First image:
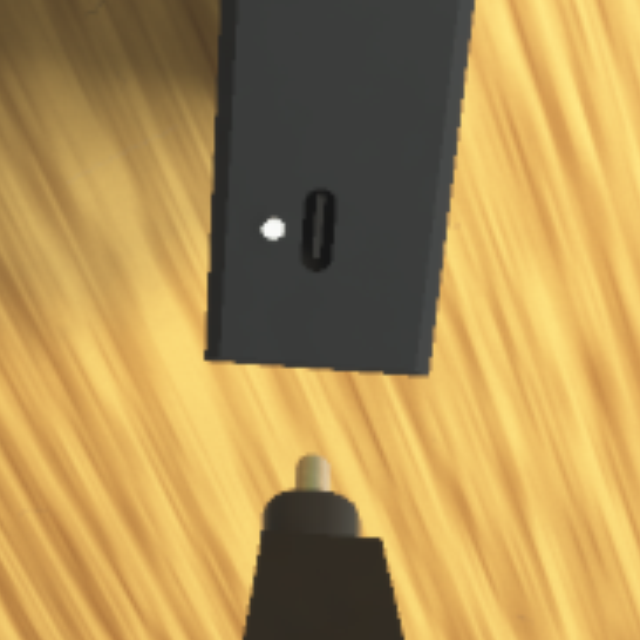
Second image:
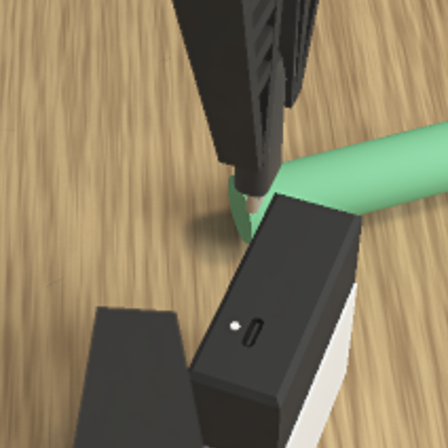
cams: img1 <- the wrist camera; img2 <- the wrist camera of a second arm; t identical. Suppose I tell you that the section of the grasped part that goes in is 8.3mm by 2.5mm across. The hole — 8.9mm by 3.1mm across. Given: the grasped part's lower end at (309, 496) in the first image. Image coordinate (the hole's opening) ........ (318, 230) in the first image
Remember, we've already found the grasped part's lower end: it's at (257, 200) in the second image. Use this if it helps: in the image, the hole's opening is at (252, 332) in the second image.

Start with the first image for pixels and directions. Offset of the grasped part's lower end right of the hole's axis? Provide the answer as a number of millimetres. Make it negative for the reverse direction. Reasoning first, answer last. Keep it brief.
Tip at (309, 496), hole at (318, 230)
Gap along the axis ≈ 43.8 mm
Pushed straight in, it lands at (318, 230)
Its miss has a component of 0.1 px left
Scale that way ≈ 10.45 px/mm
Offset = 0.1 / 10.45 = 0.0 mm
Answer: 0.0

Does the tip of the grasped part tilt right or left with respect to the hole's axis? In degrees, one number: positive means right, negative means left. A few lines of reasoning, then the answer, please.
Tip at (309, 496)
10 mm back along its center line: (307, 575)
If it were straight, that would be at (307, 575)
The difference has a component of 0.0 px right
At about 13.56 px/mm, that's 0.0 / 13.56 = 0.0 mm
Its rear end leans asin(0.0 / 10) = 0° that way
Answer: 0
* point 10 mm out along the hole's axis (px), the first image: (316, 282)
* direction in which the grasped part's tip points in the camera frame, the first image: [0.00, -0.59, 0.81]
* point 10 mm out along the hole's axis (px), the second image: (253, 304)
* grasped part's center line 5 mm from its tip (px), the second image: (257, 183)
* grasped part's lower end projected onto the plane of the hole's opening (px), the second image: (252, 332)
